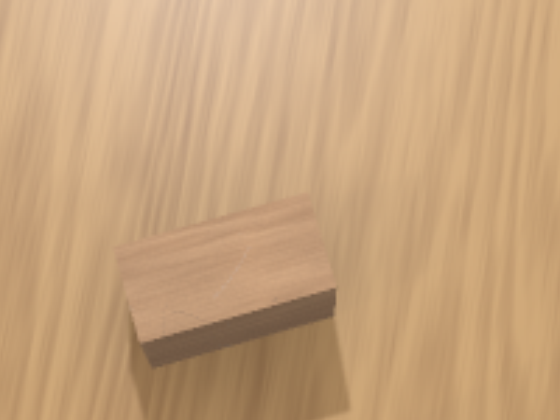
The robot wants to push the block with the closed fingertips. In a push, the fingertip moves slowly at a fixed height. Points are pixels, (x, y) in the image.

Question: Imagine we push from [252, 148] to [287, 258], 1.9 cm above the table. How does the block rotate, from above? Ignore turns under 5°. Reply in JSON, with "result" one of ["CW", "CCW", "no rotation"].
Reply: {"result": "CW"}

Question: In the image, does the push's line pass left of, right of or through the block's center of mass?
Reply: Right of it

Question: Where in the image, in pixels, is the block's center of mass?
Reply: [227, 283]

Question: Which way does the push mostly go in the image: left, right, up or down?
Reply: down
